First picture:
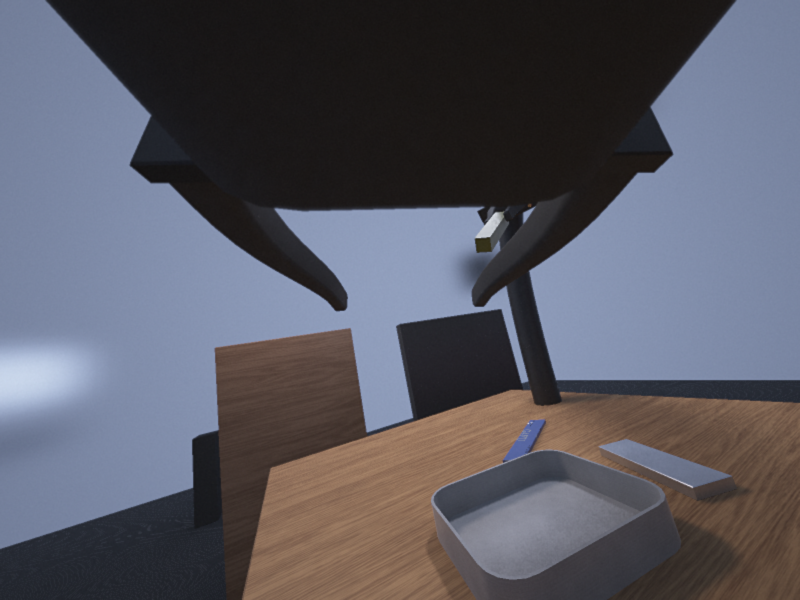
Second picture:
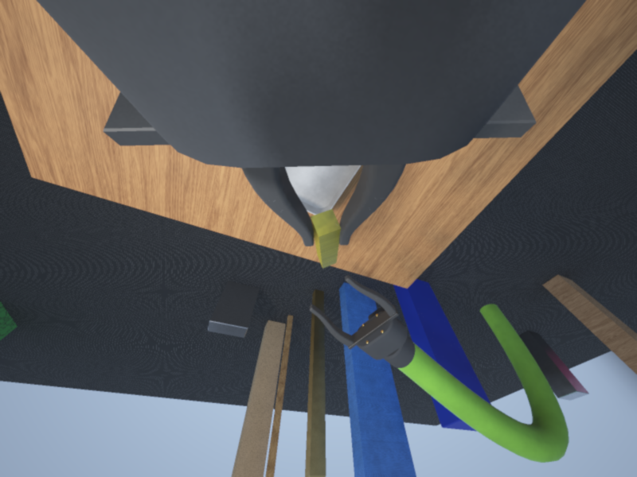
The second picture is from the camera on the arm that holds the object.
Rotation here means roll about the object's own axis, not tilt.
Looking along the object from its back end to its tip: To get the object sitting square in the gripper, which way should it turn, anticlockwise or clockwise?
Clockwise
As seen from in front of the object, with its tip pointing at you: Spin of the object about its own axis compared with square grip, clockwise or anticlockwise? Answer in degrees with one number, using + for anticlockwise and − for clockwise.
-20
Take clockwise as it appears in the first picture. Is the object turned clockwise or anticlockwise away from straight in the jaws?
Clockwise
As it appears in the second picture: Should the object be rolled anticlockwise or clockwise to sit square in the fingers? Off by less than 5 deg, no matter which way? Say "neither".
Clockwise
